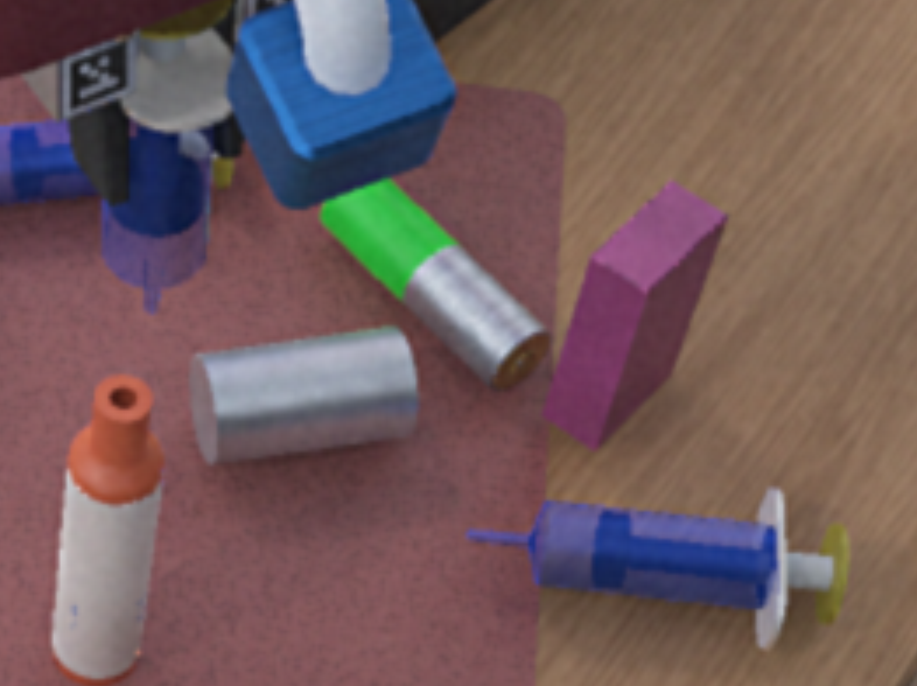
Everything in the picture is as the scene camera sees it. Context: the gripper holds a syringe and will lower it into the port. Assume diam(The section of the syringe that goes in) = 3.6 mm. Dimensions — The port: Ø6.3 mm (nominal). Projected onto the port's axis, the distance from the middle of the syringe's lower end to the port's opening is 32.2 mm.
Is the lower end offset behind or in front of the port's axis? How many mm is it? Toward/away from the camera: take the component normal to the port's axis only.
0.9 mm in front
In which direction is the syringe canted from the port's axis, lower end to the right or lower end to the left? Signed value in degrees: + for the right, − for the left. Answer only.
3
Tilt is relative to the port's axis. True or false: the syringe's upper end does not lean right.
true
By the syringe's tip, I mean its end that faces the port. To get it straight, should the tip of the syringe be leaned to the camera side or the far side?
Lean it 2° to the far side.
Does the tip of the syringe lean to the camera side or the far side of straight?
It leans to the camera side, by 2°.
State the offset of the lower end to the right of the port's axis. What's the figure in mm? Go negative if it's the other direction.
4.0
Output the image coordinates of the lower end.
[152, 309]
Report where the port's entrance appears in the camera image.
[123, 398]
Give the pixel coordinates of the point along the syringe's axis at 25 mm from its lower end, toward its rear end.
[155, 227]
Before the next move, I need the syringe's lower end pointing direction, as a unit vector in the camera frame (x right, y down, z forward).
[0.05, 0.59, 0.81]
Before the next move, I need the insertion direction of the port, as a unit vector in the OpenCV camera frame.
[0.00, 0.56, 0.83]
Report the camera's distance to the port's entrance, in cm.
64.5 cm
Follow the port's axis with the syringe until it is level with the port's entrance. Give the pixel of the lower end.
[141, 403]
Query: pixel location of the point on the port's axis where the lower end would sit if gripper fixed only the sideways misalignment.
[133, 304]
